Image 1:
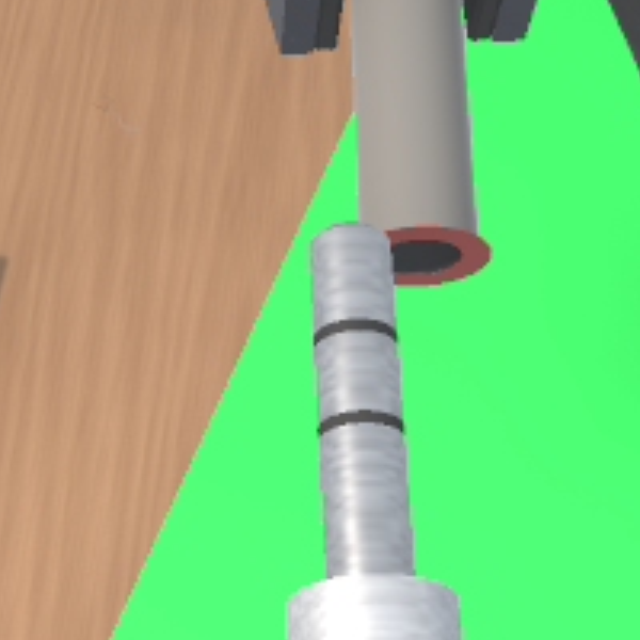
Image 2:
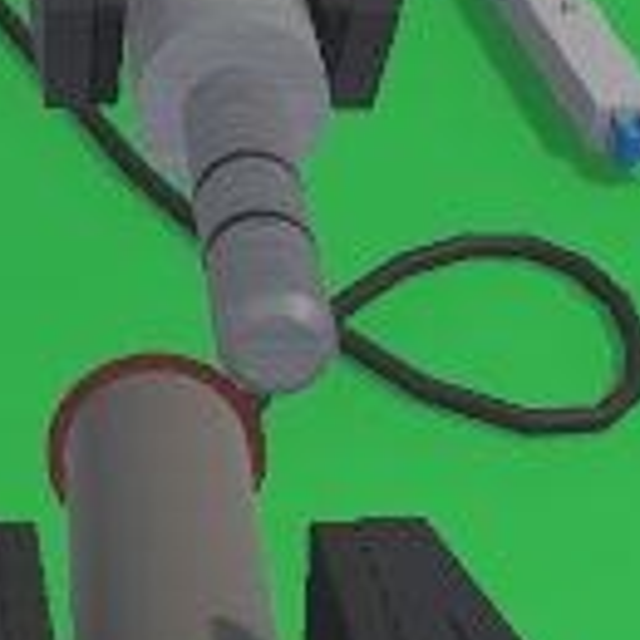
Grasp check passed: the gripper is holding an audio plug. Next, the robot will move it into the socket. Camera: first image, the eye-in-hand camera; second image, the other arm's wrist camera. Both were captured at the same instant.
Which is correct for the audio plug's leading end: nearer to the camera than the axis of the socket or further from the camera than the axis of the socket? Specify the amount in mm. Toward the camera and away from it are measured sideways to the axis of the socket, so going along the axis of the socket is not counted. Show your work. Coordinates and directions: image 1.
Image 1: tip at (348, 235), socket at (419, 256)
Image 2: tip at (277, 351), socket at (156, 454)
Let g be the gap along the axis, d the offset away from image 1's camera, and s the offset to the right in image 1
s ≈ -5.5 mm
In image 1 it looks -1.9 mm out along the axis: 0.91 g + 0.42 d + 0.01 s = -1.9
In image 2 it looks 4.7 mm out along the axis: 0.44 g - 0.87 d + 0.2 s = 4.7
Solving: g = 0.9 mm, d = -6.2 mm
So: Nearer, 6.2 mm

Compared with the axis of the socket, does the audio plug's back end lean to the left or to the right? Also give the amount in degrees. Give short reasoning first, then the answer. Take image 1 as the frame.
Tip at (348, 235)
30 mm back along its center line: (372, 604)
If it were straight, that would be at (362, 615)
The difference has a component of 10.2 px to the right
At about 14.26 px/mm, that's 10.2 / 14.26 = 0.7 mm
Its back end leans asin(0.7 / 30) = 1° that way, so its tip points to the left
So: Right, 1 degree

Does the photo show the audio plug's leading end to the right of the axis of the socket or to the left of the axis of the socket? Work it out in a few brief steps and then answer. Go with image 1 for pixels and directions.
Tip at (348, 235), socket at (419, 256)
Gap along the axis ≈ 0.8 mm
Pushed straight in, it lands at (348, 226)
Its miss has a component of 69.6 px to the left
Scale that way ≈ 12.72 px/mm
Offset = 69.6 / 12.72 = 5.5 mm
So: Left
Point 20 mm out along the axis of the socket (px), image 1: (432, 495)
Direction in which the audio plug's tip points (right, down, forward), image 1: [0.01, -0.86, 0.51]
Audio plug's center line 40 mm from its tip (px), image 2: (219, 43)
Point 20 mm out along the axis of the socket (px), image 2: (141, 300)
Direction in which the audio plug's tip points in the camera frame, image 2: [-0.06, 0.32, -0.94]
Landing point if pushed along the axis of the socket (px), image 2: (279, 358)
